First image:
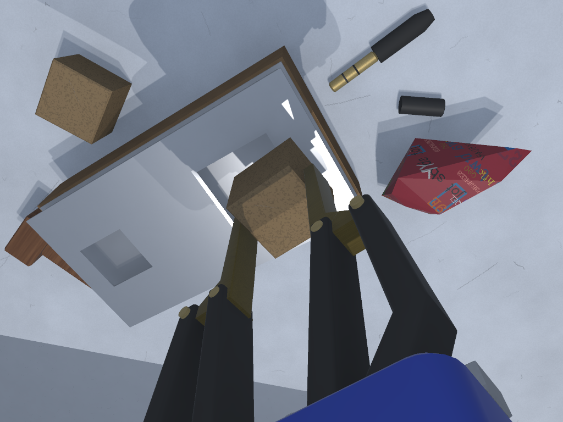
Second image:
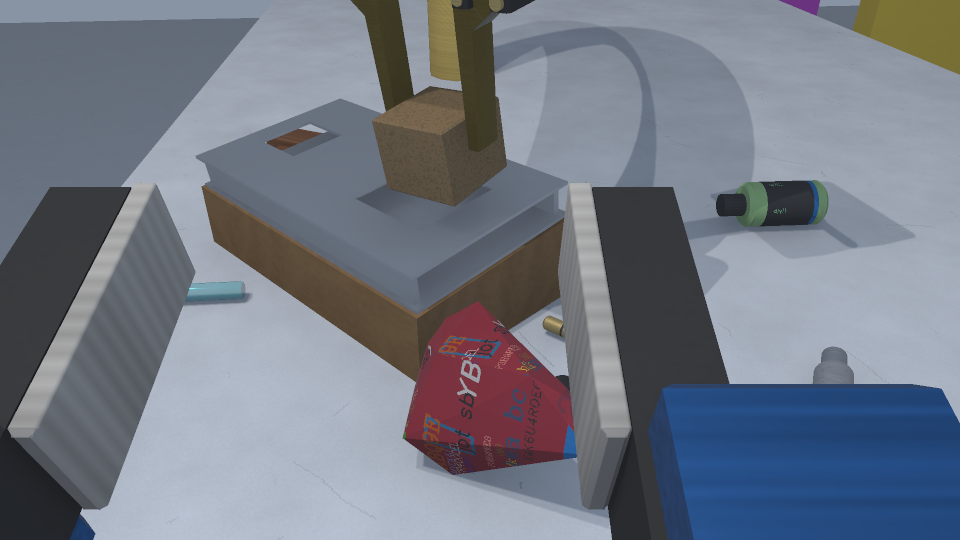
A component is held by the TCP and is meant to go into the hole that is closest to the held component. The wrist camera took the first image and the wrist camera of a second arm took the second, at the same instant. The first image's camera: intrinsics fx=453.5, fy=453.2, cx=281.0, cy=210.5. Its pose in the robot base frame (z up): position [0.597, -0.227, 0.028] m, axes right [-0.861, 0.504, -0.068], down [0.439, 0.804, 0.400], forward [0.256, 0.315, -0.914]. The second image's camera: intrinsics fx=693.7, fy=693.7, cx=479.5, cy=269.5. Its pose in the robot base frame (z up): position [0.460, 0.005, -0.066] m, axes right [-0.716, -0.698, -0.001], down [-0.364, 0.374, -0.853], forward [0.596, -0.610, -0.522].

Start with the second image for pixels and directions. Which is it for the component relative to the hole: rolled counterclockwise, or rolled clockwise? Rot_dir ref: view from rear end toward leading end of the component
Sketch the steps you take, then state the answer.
Across its leading end, its midline runs from [417, 171] to [480, 186]
Matched to the hole, that would run from [421, 169] to [476, 189]
So it's rolled about 7° counterclockwise
=> counterclockwise

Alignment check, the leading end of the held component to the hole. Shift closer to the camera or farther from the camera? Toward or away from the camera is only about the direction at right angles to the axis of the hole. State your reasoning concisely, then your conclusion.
The second image: leading end at [448, 178], hole at [423, 192]
The first image: leading end at [283, 182], hole at [252, 186]
Let g be the gap along the axis, d the offset away from the second image's camera, and s the offset to the right in the second image
s ≈ 10.8 mm
In the second image it looks 4.0 mm out along the axis: 0.88 g + 0.48 d - 0.01 s = 4.0
In the first image it looks 14.5 mm across the axis (right is positive): -1.0 d - 0.03 s = 14.5
Solving: g = 12.8 mm, d = -14.8 mm
=> farther

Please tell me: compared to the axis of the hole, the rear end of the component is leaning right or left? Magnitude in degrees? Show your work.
Leading end at [448, 178]
30 mm back along its center line: [435, 107]
If it were straight, that would be at [440, 107]
The difference has a component of 5.2 px left
At about 2.68 px/mm, that's 5.2 / 2.68 = 1.9 mm
Its rear end leans asin(1.9 / 30) = 4° that way, so its leading end points right
=> 4° left

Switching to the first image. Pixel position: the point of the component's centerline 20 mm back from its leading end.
[282, 203]

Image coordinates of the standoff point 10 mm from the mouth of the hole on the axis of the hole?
[251, 194]

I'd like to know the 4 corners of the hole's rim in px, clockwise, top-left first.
[196, 172], [265, 133], [307, 199], [240, 233]

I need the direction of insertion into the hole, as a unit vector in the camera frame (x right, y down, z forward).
[0.02, -0.48, 0.88]

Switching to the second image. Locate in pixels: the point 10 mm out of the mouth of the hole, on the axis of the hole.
[420, 171]

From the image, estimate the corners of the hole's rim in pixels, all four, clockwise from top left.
[354, 196], [426, 160], [492, 187], [419, 229]

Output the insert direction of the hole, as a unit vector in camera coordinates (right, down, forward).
[0.07, 0.81, 0.58]

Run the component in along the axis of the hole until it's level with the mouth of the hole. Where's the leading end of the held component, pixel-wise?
[451, 206]

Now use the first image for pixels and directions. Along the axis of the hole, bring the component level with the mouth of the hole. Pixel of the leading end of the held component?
[284, 171]
